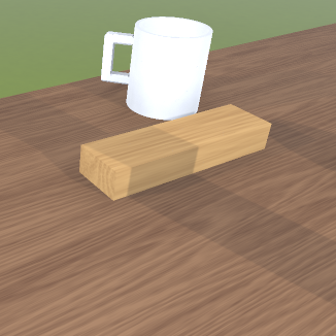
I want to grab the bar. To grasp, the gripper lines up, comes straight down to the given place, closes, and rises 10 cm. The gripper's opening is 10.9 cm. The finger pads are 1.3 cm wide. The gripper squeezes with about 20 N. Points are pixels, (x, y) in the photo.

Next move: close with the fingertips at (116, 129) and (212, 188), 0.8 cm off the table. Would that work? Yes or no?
Yes
